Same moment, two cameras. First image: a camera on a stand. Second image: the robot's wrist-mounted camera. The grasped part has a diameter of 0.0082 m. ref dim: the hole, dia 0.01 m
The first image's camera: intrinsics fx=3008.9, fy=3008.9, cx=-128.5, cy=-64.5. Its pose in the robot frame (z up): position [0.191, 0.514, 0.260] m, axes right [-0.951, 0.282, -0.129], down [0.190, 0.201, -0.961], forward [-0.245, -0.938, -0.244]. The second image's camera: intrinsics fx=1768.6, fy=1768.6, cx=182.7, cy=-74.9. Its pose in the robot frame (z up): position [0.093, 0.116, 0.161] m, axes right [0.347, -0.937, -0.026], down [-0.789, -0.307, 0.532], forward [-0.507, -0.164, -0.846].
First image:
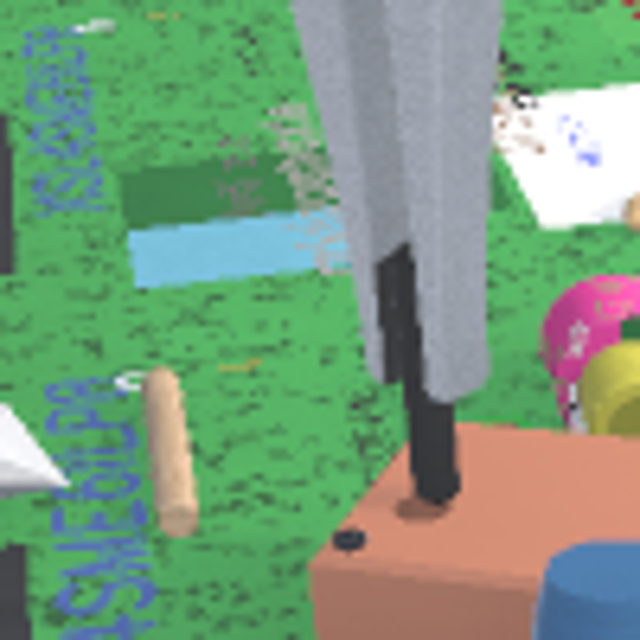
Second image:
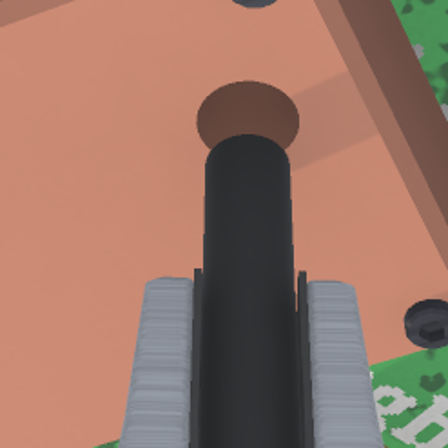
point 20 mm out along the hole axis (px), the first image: (411, 400)
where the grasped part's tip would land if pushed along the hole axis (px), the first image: (437, 500)
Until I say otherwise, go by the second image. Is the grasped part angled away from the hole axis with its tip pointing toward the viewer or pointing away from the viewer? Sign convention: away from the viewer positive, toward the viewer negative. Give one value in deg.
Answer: 0
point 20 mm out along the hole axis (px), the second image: (249, 266)
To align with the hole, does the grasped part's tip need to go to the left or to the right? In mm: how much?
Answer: 0 mm
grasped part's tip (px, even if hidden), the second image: (247, 158)
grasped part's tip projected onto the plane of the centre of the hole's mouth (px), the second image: (247, 154)
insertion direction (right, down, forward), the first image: [0.13, 0.96, 0.24]
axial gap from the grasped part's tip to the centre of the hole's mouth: 1 mm
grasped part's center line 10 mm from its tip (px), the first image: (432, 443)
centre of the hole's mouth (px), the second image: (247, 122)
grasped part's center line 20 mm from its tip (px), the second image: (248, 305)
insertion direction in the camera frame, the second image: [0.03, -0.53, 0.85]
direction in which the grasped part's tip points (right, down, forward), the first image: [0.13, 0.96, 0.24]
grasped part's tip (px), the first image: (437, 497)
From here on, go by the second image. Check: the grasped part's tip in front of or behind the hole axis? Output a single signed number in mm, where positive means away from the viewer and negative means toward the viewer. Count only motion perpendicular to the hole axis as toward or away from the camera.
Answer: 4
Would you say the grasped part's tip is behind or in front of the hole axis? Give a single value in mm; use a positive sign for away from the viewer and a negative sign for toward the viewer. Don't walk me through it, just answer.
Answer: 4
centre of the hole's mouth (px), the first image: (421, 508)
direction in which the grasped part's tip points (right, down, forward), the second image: [0.03, -0.53, 0.85]
